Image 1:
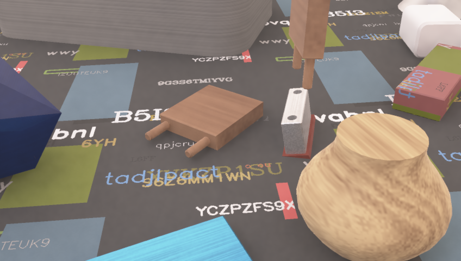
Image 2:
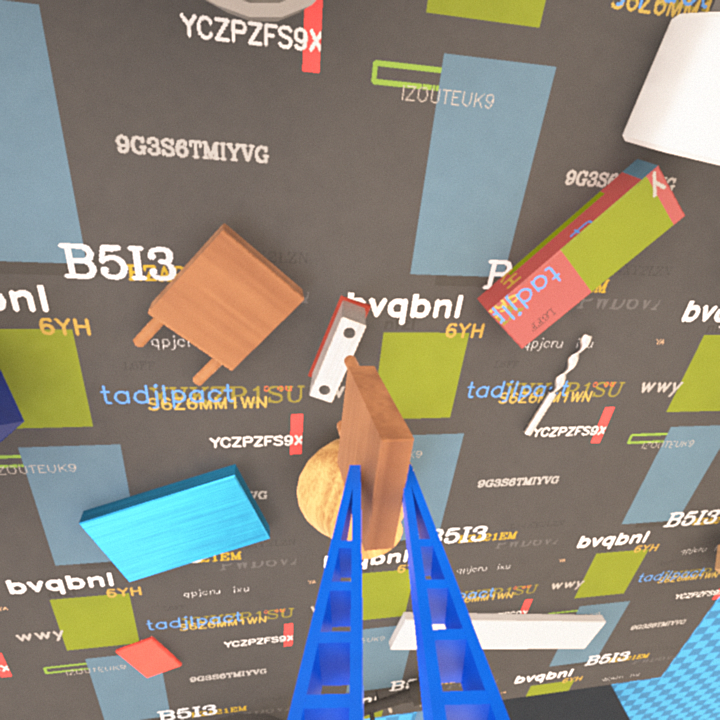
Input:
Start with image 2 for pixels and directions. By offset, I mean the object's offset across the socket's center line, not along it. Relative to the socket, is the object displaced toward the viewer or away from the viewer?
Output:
Away from the viewer
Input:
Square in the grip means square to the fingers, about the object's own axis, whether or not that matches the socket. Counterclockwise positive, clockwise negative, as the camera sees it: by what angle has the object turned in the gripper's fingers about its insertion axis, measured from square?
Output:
-8°
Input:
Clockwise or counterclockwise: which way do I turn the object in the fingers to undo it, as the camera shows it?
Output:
counterclockwise
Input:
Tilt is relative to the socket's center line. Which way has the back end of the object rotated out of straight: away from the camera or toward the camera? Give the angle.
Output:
Toward the camera, 2°
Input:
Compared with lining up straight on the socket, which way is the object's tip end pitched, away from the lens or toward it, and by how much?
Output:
Away from the lens, 2°
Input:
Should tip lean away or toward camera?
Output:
toward
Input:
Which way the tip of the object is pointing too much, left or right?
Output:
It points too much to the left.
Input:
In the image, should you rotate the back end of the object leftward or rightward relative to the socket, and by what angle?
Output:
Leftward, 13°
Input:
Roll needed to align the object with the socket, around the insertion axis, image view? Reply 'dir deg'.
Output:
cw 15
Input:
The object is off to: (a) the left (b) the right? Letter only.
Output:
b
